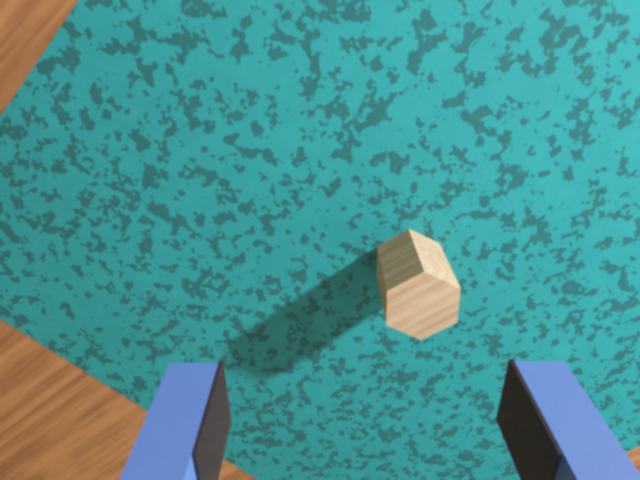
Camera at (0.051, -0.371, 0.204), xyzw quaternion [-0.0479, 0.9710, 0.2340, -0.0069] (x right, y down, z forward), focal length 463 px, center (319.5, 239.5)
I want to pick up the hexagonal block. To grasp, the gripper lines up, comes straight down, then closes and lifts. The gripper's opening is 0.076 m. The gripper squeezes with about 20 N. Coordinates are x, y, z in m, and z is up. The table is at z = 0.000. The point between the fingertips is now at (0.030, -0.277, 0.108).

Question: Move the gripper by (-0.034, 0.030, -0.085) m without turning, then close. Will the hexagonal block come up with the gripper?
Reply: Yes
